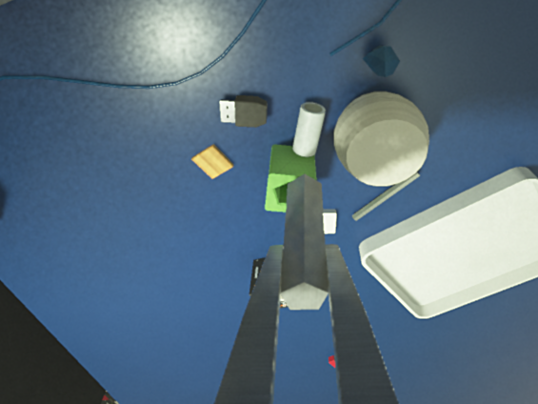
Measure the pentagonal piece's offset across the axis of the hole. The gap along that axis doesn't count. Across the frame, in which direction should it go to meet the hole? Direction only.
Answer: left
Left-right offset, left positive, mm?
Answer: -8.8 mm
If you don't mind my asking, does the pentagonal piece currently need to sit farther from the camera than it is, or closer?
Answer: farther
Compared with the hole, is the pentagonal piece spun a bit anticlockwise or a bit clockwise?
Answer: anticlockwise
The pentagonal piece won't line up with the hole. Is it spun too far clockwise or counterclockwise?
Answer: It's spun 9° too far counterclockwise.
